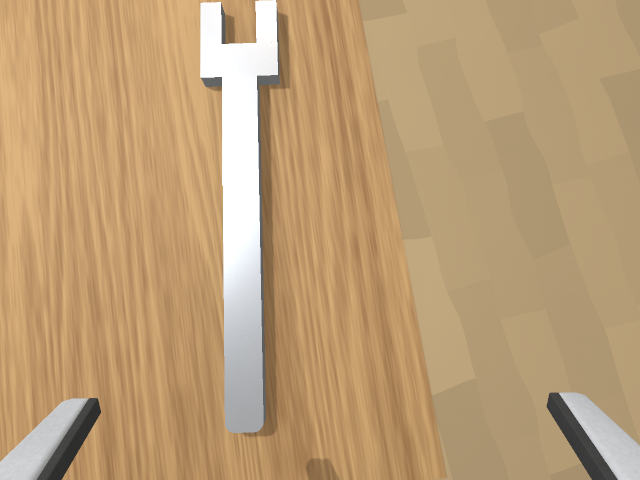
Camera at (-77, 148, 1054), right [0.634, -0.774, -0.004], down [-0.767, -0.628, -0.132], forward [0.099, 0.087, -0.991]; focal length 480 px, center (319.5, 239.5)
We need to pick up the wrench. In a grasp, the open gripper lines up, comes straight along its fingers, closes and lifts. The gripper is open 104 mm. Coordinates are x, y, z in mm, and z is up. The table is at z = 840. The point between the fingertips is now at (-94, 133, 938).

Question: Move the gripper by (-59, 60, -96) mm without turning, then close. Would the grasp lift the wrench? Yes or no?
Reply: No

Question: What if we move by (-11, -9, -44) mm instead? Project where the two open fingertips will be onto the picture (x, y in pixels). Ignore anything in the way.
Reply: (159, 421) and (485, 417)

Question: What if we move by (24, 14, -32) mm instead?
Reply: (167, 288) and (507, 284)
